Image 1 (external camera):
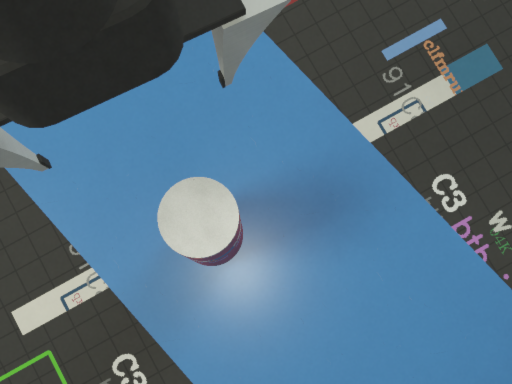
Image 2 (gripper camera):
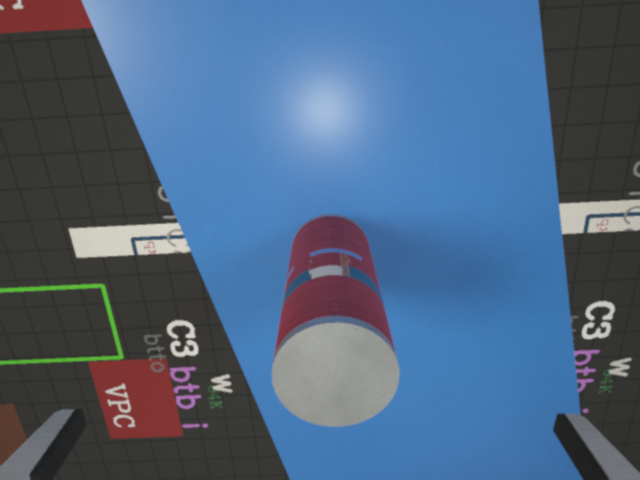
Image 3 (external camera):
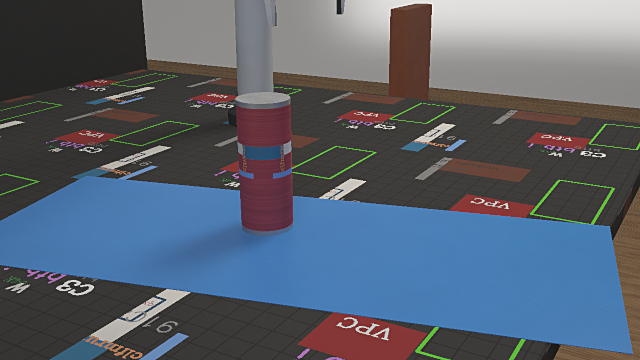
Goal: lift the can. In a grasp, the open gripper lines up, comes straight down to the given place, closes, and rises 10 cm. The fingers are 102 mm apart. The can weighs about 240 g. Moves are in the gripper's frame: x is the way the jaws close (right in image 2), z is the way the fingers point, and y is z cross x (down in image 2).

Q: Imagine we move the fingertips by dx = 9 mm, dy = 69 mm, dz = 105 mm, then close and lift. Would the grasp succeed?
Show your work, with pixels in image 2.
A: Open fingertips: [233, 368] and [442, 370]
Their height above the table: 106 mm
Way in: clear.
The fingers overlap it by 28 mm from their tips.
They meet a corner or a slope.
That's too steep for friction to hold.
Answer: No
